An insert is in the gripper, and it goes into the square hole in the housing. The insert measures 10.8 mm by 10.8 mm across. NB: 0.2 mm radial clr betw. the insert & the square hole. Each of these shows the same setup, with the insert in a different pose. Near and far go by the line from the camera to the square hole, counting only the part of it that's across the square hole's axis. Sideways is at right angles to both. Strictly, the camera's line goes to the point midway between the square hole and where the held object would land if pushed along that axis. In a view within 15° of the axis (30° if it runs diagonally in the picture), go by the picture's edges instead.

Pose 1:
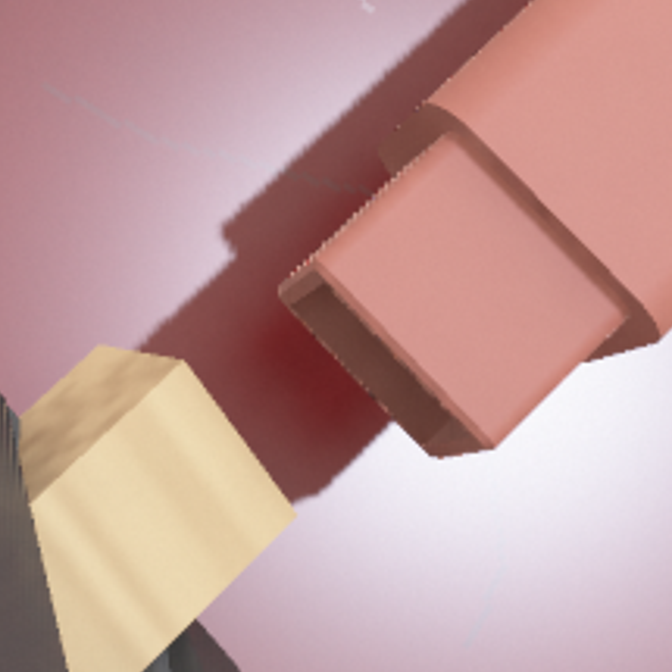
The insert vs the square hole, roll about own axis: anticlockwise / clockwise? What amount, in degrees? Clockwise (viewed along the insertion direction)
20 deg clockwise

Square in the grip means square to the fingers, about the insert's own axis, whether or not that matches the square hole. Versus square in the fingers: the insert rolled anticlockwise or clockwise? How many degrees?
0 deg

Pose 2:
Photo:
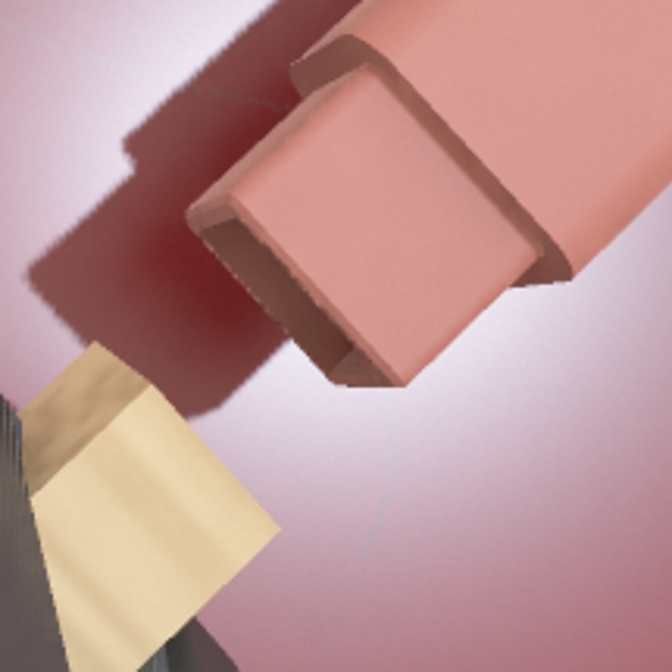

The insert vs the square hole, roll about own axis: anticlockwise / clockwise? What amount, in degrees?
14 deg clockwise

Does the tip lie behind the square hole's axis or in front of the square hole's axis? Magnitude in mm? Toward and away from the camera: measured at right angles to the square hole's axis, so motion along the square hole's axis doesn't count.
0.0 mm

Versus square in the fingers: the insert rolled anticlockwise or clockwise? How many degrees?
0 deg

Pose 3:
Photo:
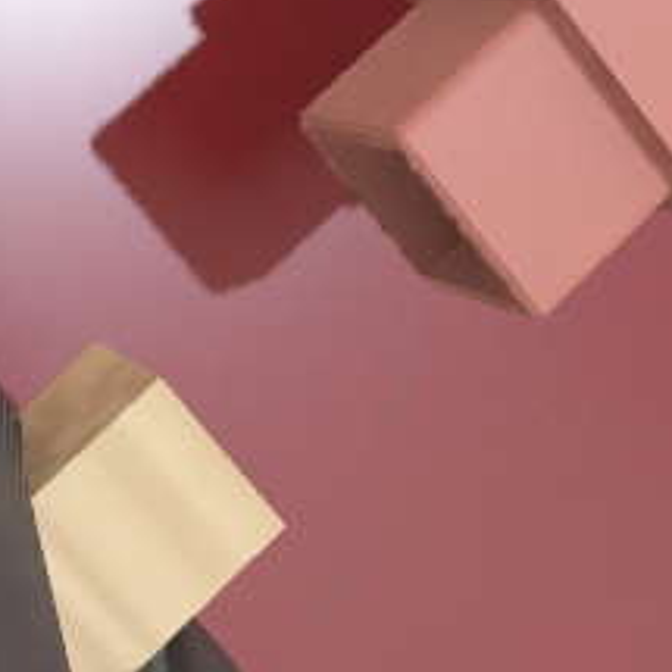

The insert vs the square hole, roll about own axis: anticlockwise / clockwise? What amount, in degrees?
0 deg

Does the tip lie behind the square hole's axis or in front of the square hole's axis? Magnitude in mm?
0.0 mm

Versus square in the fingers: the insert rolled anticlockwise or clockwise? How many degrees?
0 deg

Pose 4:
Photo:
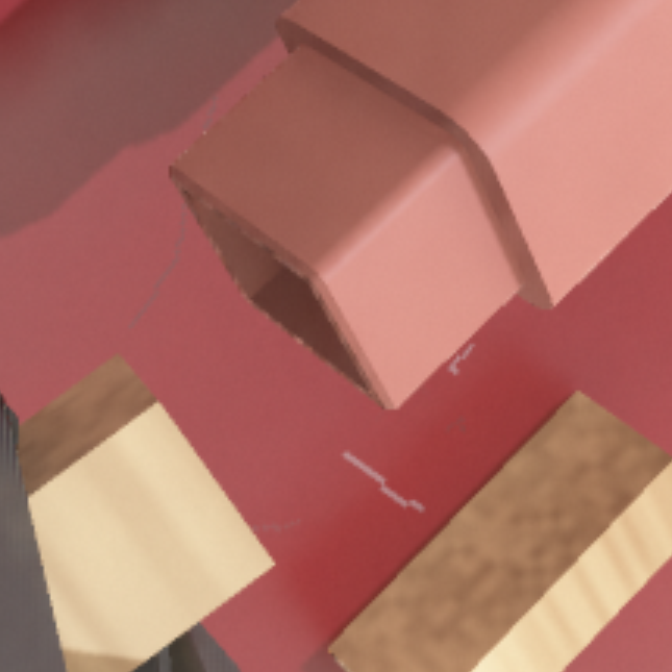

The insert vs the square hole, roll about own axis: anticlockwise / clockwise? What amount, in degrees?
31 deg anticlockwise

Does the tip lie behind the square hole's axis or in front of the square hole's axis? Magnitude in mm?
2.6 mm in front

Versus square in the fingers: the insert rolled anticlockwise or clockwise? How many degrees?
3 deg anticlockwise

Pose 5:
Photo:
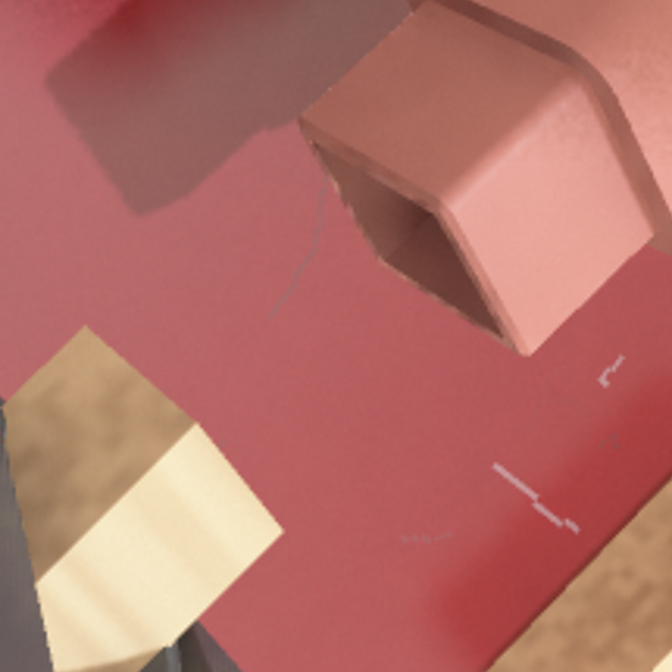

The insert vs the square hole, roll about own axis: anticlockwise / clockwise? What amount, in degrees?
2 deg clockwise

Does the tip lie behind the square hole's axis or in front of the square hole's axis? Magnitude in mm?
3.0 mm in front

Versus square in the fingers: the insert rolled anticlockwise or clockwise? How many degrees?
25 deg clockwise

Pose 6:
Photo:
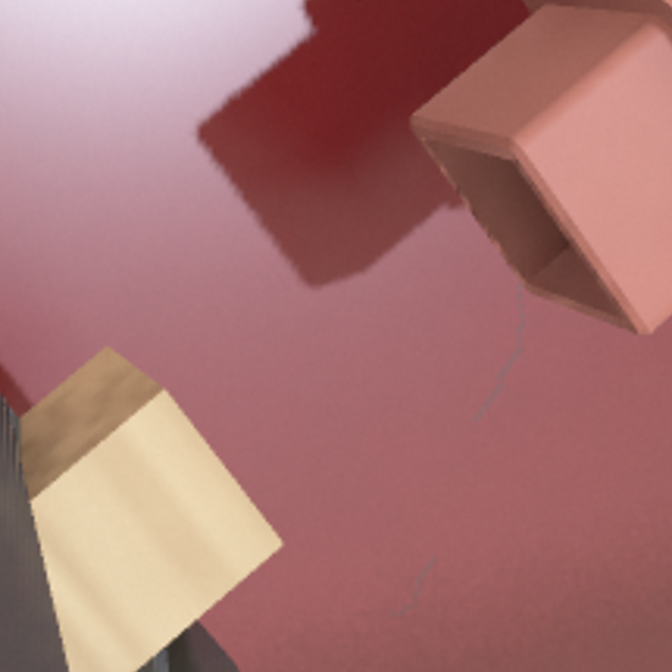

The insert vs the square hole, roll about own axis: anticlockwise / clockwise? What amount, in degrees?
0 deg

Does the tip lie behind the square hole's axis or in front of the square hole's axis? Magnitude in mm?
1.0 mm in front

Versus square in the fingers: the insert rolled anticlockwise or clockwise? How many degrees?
0 deg

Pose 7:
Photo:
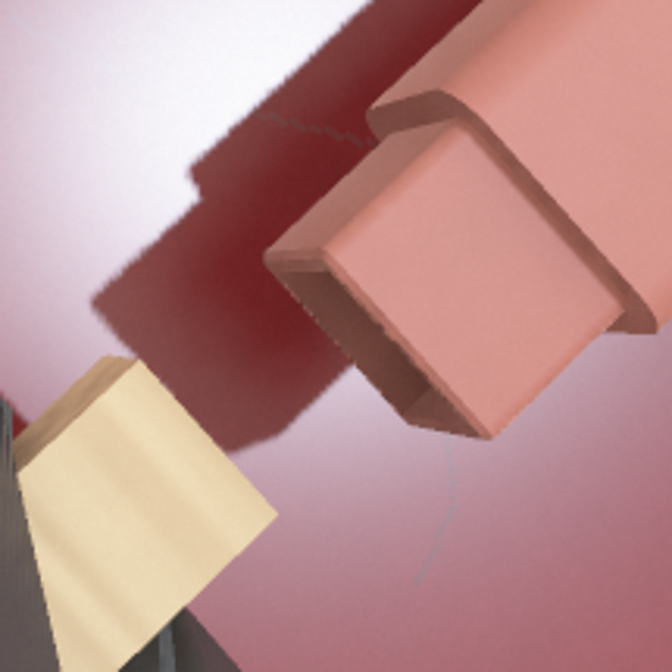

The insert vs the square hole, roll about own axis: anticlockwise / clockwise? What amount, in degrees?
0 deg

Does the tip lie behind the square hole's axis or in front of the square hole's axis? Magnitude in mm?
1.9 mm in front

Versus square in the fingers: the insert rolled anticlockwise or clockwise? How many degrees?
12 deg anticlockwise

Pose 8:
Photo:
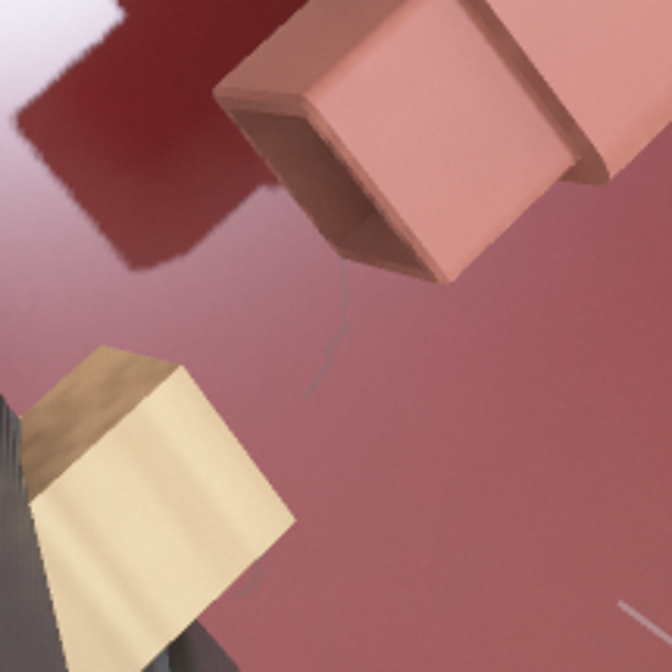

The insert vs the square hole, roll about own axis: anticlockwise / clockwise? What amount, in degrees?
0 deg

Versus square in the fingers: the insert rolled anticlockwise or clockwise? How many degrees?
0 deg
